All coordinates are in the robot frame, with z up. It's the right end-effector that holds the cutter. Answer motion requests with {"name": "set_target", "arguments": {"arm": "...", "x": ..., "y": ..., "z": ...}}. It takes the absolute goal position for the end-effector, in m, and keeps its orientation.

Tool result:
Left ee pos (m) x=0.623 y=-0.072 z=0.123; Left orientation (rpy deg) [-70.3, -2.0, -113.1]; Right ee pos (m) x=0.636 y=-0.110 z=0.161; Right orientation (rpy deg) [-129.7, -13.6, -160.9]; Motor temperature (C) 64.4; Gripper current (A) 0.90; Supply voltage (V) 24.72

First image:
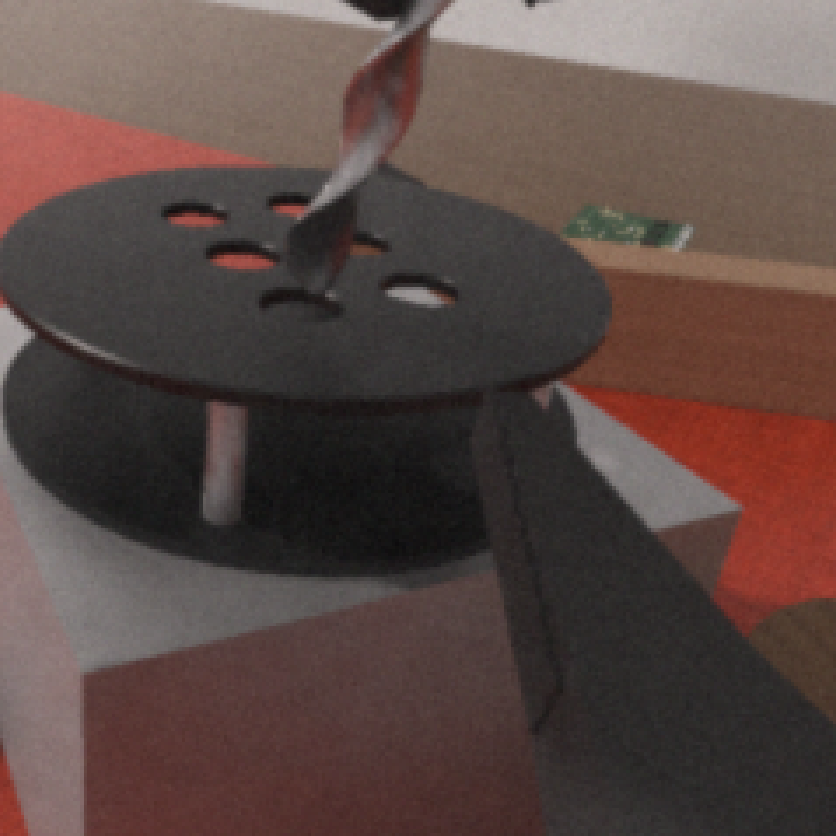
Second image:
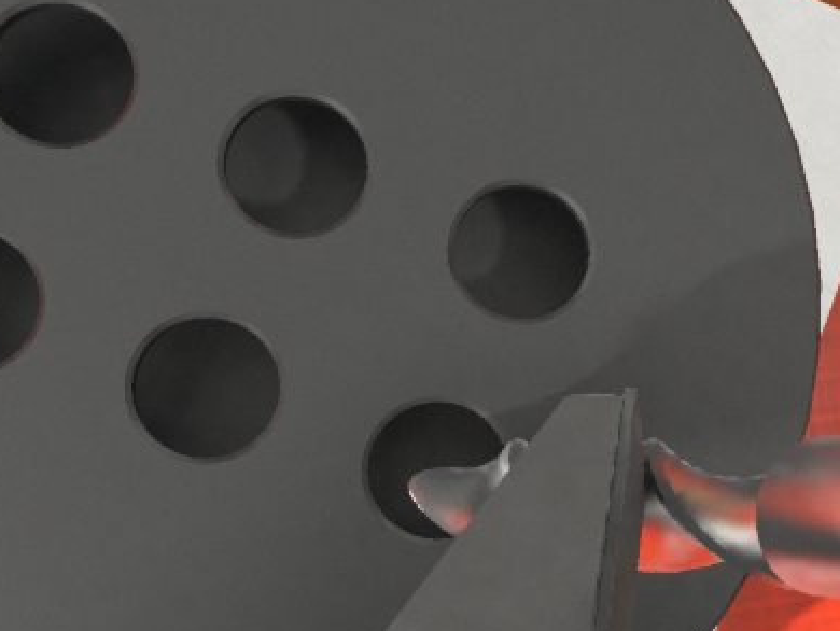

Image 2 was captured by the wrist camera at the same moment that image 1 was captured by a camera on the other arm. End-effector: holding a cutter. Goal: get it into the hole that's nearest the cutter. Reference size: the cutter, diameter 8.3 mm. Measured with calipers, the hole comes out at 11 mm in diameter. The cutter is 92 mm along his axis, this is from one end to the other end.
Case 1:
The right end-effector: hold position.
{"name": "set_target", "arguments": {"arm": "right", "x": 0.636, "y": -0.110, "z": 0.161}}

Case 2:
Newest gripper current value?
0.90 A
